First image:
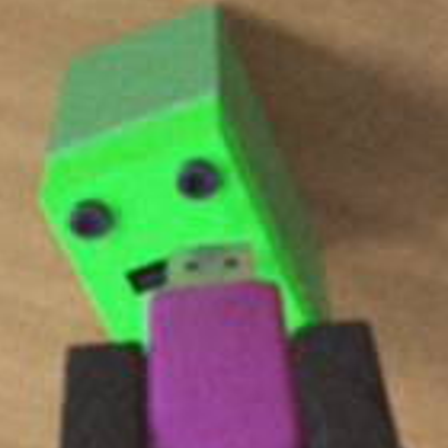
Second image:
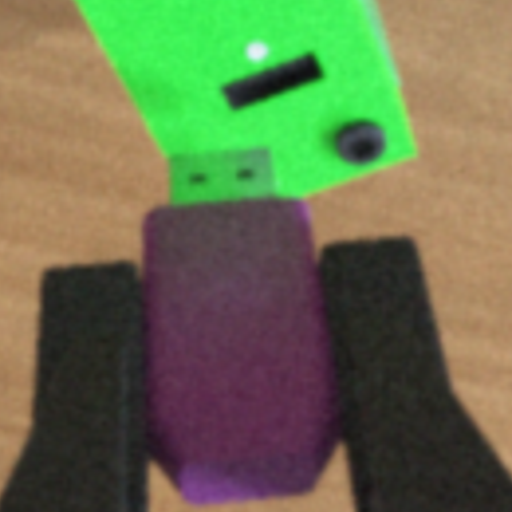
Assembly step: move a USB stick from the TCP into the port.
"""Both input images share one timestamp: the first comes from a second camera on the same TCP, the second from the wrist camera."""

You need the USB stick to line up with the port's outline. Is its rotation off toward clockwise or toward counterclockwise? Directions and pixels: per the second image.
It's off toward clockwise.
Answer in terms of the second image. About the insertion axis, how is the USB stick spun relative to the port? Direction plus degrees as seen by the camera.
CW 18°
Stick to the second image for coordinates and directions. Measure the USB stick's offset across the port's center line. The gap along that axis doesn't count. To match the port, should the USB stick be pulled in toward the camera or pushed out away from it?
Pulled in
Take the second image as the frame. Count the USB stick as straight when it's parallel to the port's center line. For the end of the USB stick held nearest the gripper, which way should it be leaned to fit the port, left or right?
right
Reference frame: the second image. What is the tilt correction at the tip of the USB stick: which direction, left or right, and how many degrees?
Left, 2°
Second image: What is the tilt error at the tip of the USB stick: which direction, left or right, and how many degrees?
Right, 2°
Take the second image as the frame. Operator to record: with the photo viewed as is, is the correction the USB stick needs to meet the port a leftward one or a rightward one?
Rightward
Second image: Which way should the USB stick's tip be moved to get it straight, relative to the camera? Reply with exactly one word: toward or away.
toward
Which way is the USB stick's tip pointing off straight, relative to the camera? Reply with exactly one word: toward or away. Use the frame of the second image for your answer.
away
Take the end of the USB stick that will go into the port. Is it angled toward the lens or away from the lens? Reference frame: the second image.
Away from the lens
